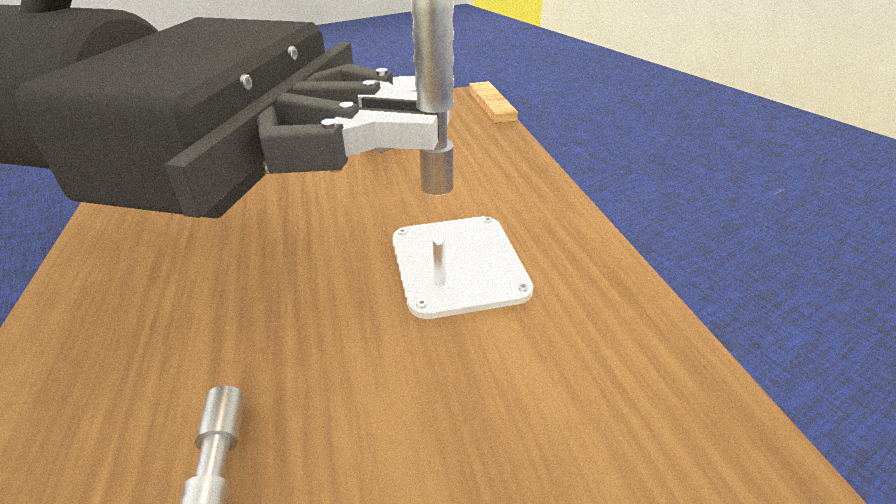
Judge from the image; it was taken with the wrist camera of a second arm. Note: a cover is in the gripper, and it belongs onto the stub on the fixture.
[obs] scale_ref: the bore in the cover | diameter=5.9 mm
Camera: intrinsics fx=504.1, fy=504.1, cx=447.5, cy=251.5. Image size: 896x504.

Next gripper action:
It's lined up and straight, so slide it straight on.
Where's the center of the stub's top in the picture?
(438, 239)
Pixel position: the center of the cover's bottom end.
(437, 187)
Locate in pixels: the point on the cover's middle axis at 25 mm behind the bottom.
(435, 126)
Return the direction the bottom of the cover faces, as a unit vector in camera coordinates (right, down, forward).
[0.01, 0.80, 0.60]
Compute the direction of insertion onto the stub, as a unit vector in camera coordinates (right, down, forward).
[0.01, 0.80, 0.60]
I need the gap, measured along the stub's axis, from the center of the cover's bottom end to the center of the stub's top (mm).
25
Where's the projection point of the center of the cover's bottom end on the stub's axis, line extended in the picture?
(437, 187)
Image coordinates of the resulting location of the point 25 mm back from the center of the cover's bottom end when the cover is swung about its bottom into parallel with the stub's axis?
(435, 126)
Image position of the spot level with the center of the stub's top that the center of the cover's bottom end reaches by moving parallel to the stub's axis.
(438, 240)
